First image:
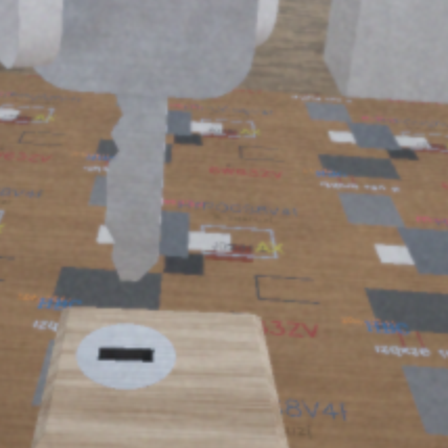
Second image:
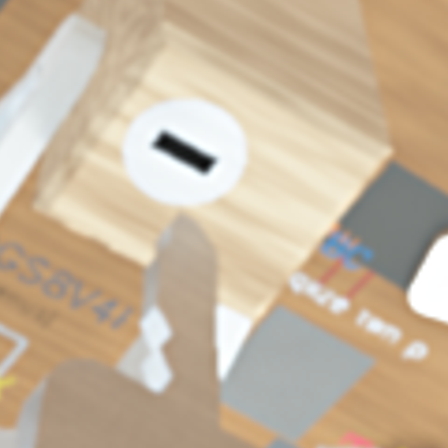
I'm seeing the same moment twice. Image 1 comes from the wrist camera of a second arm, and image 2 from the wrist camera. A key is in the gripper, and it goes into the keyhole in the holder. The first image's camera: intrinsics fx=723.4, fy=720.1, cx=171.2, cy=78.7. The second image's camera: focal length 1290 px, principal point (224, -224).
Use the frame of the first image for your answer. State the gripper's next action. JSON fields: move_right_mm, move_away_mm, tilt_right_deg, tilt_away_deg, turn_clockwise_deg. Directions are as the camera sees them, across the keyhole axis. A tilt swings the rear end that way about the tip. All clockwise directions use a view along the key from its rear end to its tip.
{"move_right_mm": 0.0, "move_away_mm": 0.0, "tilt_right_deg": 0, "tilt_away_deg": 0, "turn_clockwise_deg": -3}
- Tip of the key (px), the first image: (129, 275)
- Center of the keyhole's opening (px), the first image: (126, 354)
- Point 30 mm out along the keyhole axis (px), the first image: (135, 142)
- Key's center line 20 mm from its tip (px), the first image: (136, 127)
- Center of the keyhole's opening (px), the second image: (184, 152)
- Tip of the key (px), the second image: (182, 224)
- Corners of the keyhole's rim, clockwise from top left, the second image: (162, 127), (220, 159), (206, 177), (148, 146)
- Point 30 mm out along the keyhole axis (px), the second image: (177, 362)
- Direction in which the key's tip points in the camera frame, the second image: [-0.01, -0.31, 0.95]
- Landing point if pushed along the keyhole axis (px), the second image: (184, 152)
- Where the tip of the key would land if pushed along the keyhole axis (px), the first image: (126, 354)
